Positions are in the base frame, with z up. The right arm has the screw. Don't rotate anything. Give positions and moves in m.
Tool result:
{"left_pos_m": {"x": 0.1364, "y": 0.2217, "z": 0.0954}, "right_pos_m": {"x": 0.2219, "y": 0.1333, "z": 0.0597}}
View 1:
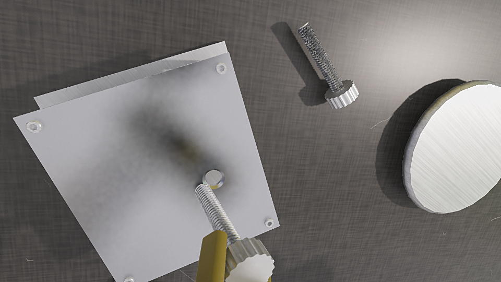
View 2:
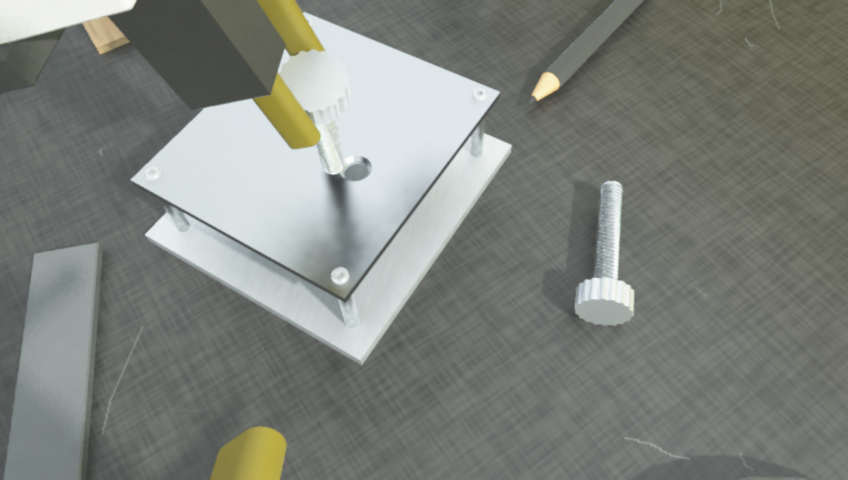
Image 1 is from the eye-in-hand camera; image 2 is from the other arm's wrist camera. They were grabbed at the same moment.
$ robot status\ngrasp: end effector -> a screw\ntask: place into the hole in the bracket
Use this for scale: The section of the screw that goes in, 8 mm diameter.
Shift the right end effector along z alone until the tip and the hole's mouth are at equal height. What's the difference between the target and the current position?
{"x": 0.0000, "y": 0.0000, "z": -0.0010}
